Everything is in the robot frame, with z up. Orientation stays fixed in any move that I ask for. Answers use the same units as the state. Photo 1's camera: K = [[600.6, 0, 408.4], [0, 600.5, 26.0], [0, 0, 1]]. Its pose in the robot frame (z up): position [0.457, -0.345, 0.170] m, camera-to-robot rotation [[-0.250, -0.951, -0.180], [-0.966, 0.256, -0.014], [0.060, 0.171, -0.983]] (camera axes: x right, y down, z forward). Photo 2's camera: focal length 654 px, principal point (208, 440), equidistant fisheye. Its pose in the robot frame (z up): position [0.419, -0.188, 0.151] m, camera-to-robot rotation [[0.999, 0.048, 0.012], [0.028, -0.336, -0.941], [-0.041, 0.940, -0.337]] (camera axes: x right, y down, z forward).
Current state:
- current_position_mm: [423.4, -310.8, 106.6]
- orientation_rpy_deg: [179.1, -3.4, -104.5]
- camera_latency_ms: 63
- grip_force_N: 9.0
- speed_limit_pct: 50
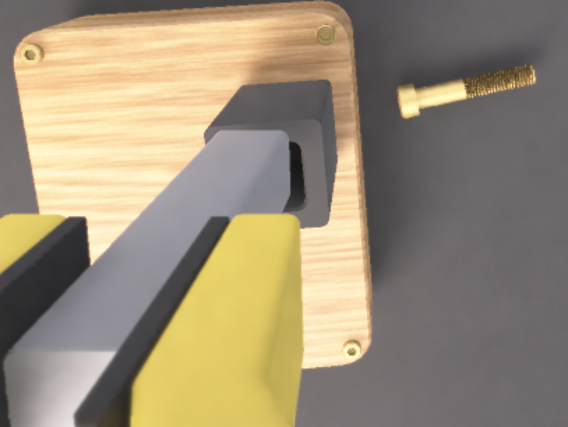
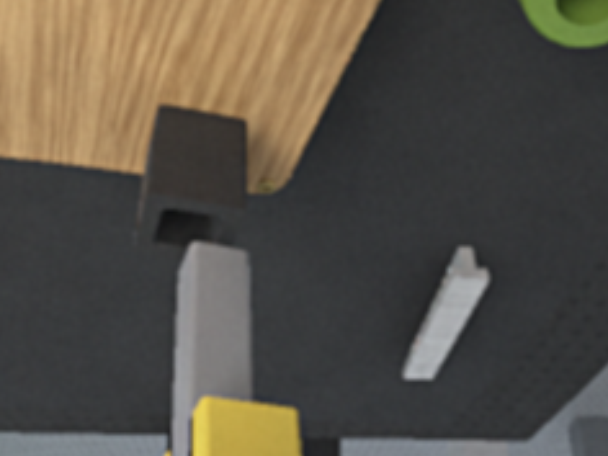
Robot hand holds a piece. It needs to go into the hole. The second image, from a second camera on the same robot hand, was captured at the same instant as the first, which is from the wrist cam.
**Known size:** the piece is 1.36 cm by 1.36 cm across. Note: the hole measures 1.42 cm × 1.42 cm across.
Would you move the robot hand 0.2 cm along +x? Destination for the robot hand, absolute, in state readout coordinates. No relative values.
[425.4, -310.8, 106.6]
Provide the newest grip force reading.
9.0 N
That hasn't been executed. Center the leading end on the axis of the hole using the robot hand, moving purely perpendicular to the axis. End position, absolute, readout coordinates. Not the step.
[417.0, -310.1, 106.6]
